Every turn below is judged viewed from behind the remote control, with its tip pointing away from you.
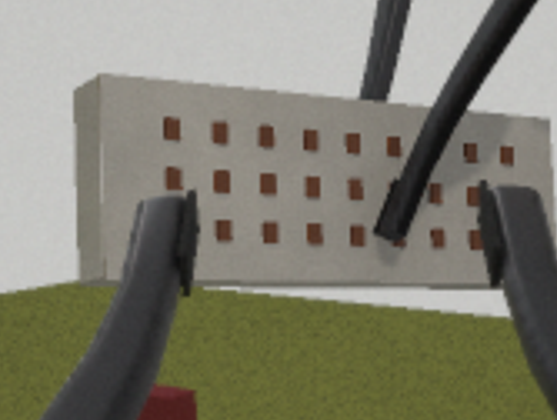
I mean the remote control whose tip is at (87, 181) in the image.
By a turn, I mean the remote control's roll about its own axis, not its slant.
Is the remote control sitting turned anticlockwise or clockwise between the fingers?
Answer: Clockwise
